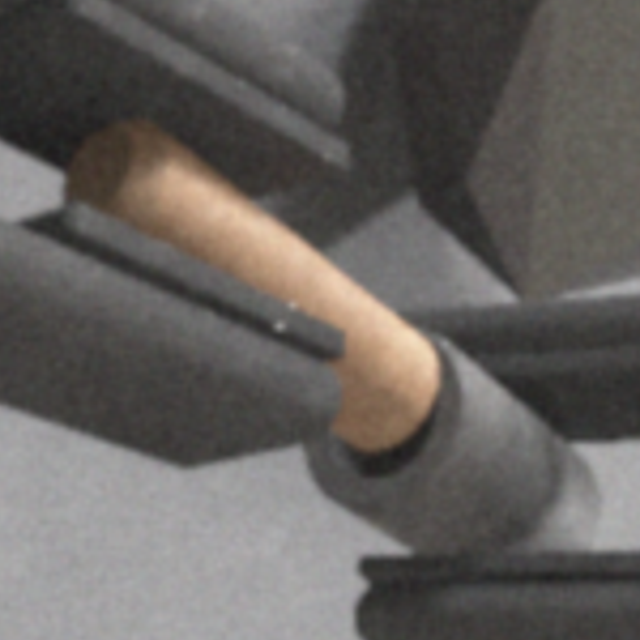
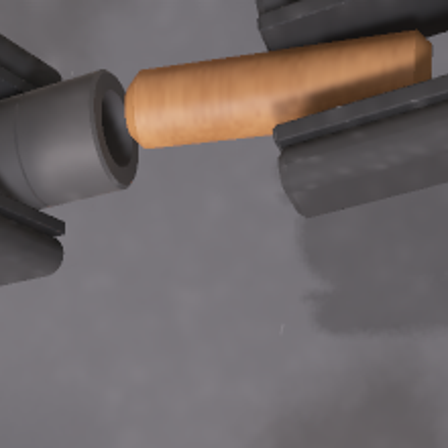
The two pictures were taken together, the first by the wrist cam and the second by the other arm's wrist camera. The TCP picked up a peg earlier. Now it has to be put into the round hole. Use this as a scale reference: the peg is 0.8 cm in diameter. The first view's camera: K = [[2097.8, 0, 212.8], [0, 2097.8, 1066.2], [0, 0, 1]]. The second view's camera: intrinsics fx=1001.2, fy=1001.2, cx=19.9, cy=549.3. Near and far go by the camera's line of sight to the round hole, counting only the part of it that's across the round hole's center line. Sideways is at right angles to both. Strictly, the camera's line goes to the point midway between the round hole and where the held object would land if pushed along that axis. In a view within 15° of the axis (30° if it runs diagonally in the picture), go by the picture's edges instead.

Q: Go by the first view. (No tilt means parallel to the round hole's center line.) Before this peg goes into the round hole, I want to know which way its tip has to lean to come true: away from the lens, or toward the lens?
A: Away from the lens

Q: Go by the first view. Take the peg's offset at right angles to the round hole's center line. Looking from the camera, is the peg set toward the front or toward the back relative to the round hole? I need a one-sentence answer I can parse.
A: It is set toward the front.

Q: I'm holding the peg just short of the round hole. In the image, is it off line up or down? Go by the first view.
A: up

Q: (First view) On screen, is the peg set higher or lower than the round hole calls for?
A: higher
